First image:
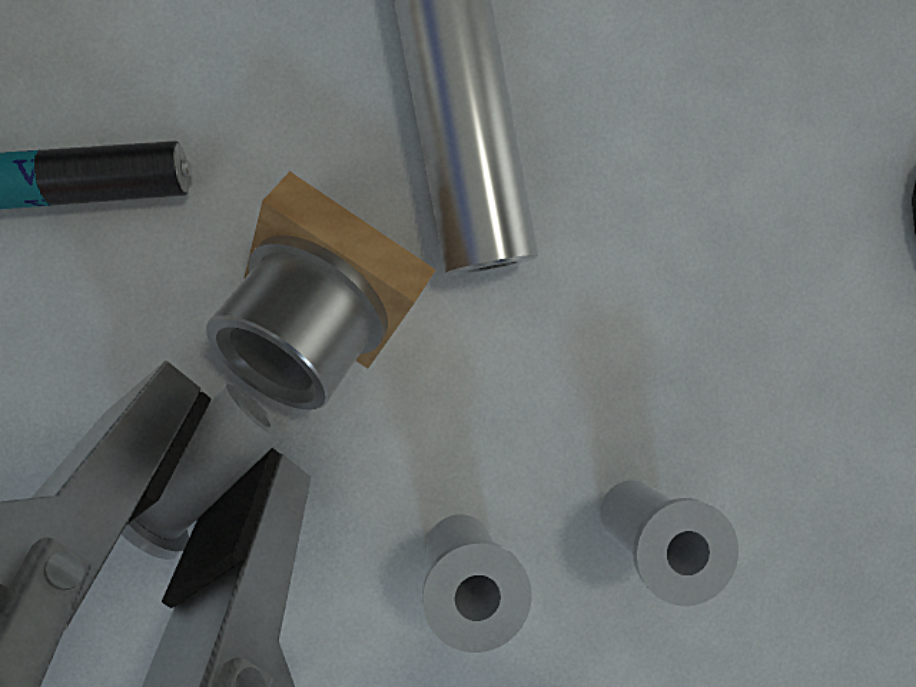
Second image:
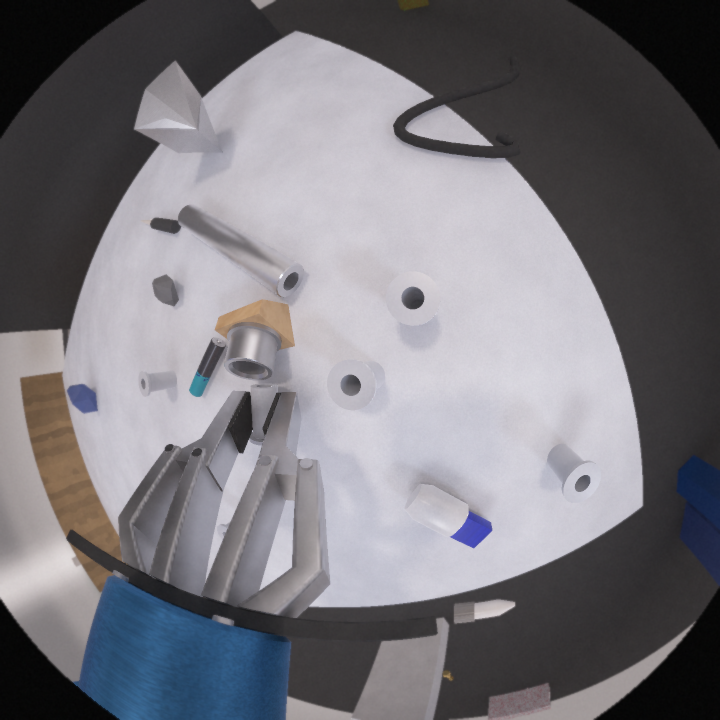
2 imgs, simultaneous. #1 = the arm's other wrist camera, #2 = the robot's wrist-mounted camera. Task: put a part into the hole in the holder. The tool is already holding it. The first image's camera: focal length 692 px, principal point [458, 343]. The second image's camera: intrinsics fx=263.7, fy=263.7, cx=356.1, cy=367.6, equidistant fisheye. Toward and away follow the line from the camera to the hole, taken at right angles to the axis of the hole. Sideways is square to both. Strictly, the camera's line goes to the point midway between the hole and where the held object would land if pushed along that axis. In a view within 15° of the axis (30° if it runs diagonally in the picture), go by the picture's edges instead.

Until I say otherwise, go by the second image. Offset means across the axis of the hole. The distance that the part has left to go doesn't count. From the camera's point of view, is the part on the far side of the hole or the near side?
The far side

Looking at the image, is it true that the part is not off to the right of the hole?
No

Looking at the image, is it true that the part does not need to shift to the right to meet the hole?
Yes

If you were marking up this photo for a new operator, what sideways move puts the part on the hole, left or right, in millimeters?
Left, 9 mm

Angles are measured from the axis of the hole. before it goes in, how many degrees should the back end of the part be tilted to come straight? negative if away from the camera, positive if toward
+31°

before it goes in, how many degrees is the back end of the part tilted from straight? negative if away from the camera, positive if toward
-31°

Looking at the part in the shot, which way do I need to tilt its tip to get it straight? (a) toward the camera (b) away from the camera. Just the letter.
b

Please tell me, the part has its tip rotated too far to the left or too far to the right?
Too far to the left.
